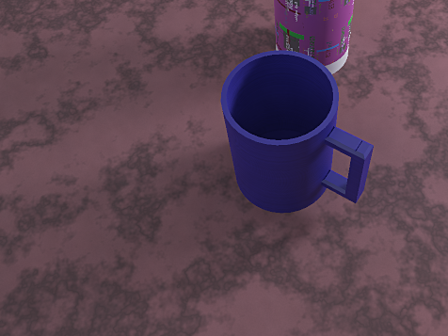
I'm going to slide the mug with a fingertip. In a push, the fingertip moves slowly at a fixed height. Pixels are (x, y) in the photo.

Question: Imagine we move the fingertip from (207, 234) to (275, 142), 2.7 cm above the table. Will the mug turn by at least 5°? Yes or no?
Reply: Yes
